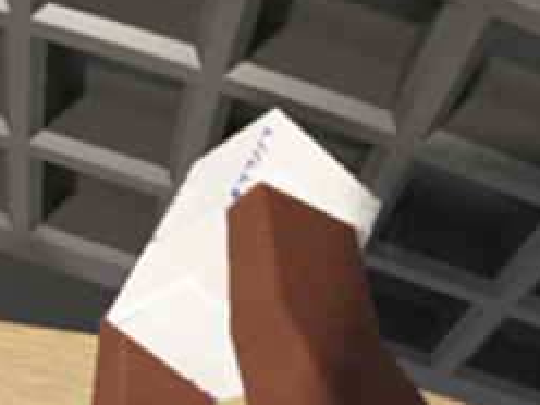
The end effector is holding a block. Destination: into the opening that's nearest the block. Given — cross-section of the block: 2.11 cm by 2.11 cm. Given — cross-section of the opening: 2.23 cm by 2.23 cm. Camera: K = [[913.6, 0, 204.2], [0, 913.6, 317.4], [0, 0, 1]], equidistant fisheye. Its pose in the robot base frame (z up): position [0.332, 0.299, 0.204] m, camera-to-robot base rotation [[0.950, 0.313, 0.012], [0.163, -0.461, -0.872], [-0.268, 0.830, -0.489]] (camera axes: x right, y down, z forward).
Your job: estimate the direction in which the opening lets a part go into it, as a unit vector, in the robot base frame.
[0.00, 0.00, -1.00]
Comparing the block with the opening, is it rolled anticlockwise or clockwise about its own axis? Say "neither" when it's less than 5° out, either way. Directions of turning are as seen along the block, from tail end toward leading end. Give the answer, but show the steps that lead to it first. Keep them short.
Across its leading end, its midline runs from (237, 137) to (333, 220)
Matched to the opening, that would run from (226, 152) to (346, 207)
So it's rolled about 26° clockwise
Answer: Clockwise
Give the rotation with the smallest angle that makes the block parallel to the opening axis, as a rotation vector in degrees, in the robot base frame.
[0, 8, 0]
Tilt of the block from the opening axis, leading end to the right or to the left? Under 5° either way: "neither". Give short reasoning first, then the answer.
Leading end at (286, 179)
30 mm back along its center line: (208, 338)
If it were straight, that would be at (236, 349)
The difference has a component of 29.8 px to the left
At about 7.54 px/mm, that's 29.8 / 7.54 = 4.0 mm
Its tail end leans asin(4.0 / 30) = 8° that way, so its leading end points to the right
Answer: Right
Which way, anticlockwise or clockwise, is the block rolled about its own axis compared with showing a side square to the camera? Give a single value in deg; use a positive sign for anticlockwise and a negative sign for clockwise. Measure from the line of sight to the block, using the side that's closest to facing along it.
-23
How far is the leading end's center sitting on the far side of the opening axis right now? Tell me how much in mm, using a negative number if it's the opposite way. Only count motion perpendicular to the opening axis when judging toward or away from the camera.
-4.7
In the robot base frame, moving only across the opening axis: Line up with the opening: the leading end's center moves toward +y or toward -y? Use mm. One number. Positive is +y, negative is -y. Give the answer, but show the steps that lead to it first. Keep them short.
Move to the right ≈ -0.6 mm, along [1.00, 0.06, 0.00]
Move further from the camera ≈ 4.7 mm, along [0.06, -1.00, 0.00]
y: -0.6 × 0.06 + 4.7 × -1.0 = -4.7 mm
Answer: -4.7
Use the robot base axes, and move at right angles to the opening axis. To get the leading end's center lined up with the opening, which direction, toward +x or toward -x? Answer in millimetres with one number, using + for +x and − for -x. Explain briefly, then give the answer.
Move to the right ≈ -0.6 mm, along [1.00, 0.06, 0.00]
Move further from the camera ≈ 4.7 mm, along [0.06, -1.00, 0.00]
x: -0.6 × 1.0 + 4.7 × 0.06 = -0.3 mm
Answer: -0.3
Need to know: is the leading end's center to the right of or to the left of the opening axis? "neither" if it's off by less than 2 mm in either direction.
neither
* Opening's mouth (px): (284, 173)
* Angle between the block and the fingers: 23°
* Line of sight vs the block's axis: 51°
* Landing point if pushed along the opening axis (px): (293, 155)
